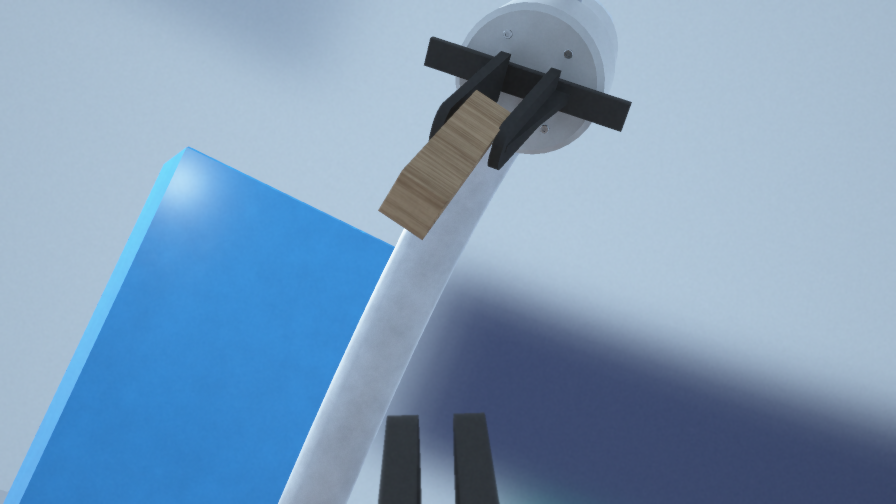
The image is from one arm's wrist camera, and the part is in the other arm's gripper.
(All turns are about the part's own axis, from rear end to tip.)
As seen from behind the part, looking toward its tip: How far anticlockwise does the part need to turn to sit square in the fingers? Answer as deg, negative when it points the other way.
-16
